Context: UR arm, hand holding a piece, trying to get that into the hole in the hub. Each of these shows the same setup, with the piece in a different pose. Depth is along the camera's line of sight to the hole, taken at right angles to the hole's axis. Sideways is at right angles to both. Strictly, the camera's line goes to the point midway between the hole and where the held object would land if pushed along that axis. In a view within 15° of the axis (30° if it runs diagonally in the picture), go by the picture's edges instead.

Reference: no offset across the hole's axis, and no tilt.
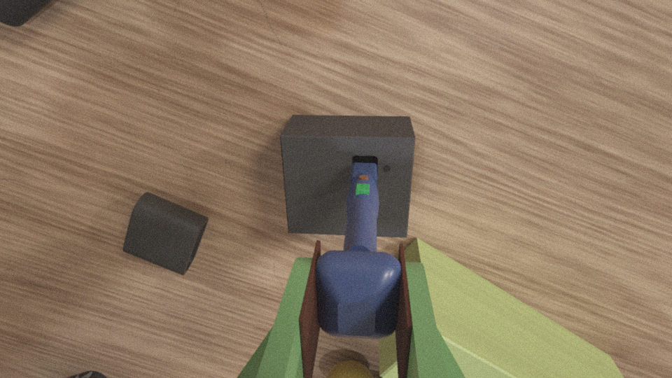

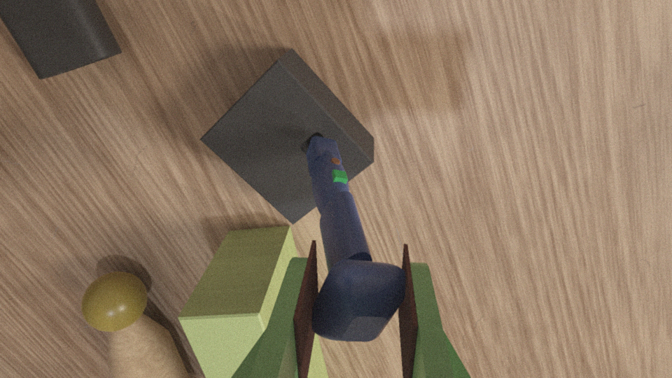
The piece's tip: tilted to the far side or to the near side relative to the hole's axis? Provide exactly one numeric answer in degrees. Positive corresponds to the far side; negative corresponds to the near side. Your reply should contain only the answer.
-7

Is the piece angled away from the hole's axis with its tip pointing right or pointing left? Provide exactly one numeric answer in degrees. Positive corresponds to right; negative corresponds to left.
-17

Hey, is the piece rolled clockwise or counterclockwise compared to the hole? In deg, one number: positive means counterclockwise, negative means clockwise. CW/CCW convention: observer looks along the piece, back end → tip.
29
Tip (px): [320, 145]
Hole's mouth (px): [317, 148]
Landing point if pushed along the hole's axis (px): [322, 139]
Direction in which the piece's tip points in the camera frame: [-0.17, -0.62, 0.76]

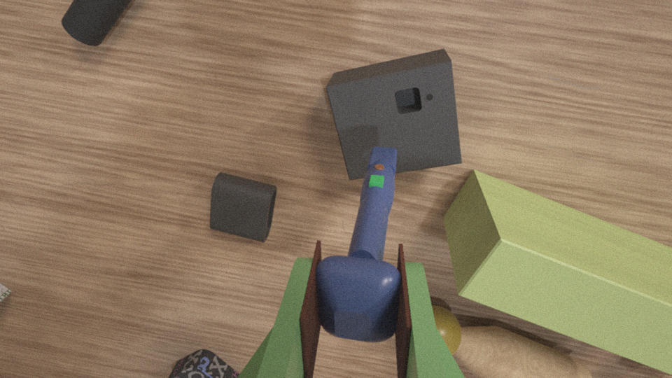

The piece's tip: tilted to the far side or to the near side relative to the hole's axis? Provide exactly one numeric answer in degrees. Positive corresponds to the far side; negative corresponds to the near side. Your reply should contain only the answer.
-5

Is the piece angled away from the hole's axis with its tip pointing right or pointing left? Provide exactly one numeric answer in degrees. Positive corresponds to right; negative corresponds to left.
4

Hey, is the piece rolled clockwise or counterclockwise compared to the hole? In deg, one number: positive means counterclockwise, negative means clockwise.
-13
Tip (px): [384, 155]
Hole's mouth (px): [408, 101]
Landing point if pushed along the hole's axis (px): [386, 128]
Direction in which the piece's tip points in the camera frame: [0.19, -0.56, 0.81]

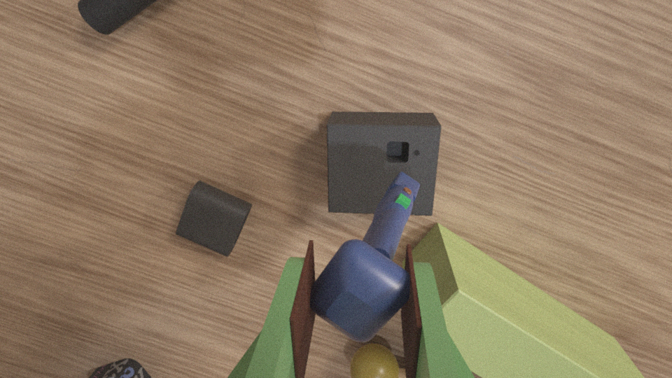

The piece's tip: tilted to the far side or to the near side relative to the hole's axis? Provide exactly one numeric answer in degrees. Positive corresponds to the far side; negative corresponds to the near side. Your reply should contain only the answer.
3

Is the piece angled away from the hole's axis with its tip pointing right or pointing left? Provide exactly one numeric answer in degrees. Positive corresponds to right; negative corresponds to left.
13

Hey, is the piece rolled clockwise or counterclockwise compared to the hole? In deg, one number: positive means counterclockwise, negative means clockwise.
-30
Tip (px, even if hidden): [404, 184]
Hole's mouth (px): [397, 152]
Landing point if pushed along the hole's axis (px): [399, 155]
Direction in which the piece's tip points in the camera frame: [0.32, -0.37, 0.87]

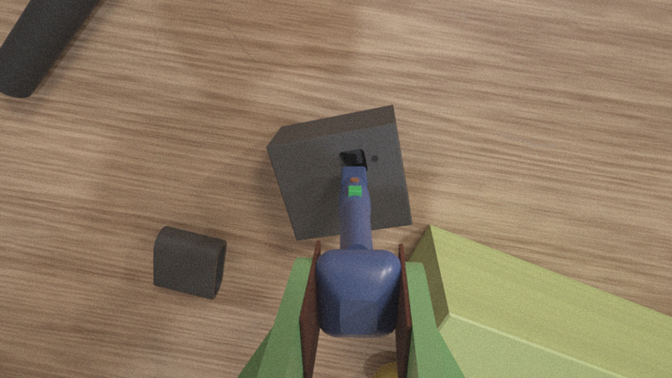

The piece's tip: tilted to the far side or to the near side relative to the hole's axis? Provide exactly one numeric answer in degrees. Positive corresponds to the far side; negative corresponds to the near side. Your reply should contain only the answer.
1

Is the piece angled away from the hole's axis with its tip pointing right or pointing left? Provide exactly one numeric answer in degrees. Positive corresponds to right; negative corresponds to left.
-4

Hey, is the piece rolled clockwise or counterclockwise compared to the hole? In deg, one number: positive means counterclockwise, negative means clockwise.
-12
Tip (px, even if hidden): [353, 175]
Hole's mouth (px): [353, 162]
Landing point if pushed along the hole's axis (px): [354, 169]
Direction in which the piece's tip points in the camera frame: [0.02, -0.43, 0.90]

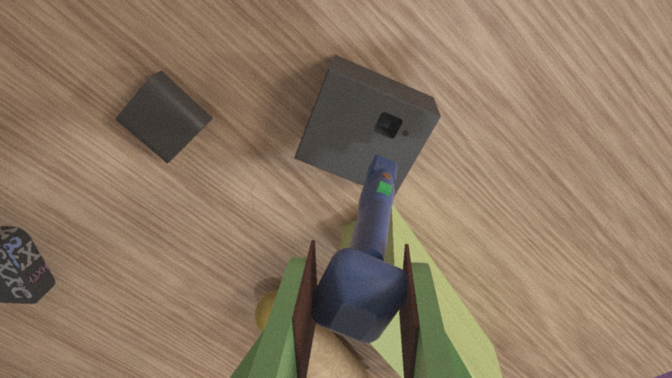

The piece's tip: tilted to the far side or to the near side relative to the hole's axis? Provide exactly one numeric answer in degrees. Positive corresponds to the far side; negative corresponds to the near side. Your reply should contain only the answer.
1

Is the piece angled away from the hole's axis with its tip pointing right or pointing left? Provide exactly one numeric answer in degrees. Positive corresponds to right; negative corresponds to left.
5

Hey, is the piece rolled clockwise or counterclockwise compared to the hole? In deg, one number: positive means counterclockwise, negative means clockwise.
1
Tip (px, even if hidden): [382, 166]
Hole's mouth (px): [387, 125]
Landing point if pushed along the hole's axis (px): [382, 135]
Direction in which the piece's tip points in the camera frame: [0.19, -0.50, 0.85]

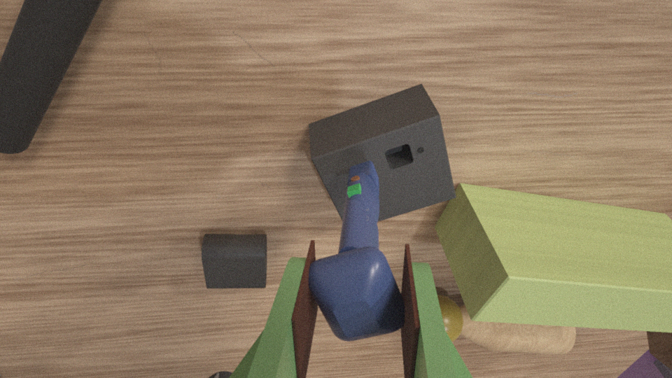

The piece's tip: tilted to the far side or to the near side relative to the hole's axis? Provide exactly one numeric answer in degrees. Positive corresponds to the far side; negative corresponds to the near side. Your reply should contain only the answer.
15

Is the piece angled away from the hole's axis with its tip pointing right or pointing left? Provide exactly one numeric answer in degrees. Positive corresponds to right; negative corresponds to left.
6

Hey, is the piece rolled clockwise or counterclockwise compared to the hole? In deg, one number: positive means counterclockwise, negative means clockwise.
2
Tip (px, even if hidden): [364, 171]
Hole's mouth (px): [399, 157]
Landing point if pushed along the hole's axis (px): [361, 160]
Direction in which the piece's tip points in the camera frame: [0.09, -0.46, 0.89]

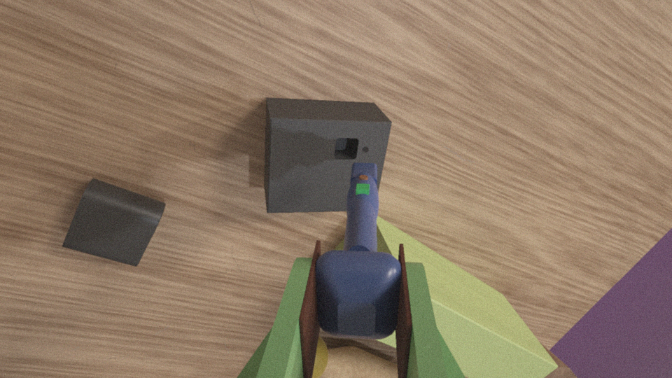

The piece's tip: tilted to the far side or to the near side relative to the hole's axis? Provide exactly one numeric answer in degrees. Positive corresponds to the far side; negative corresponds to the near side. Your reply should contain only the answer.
11

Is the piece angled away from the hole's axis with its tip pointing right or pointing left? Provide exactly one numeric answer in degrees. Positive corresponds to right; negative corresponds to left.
14

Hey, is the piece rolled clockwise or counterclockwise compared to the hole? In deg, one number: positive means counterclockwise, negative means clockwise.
7
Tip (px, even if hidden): [364, 171]
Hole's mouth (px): [346, 149]
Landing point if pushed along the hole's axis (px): [350, 147]
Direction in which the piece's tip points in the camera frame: [0.09, -0.46, 0.89]
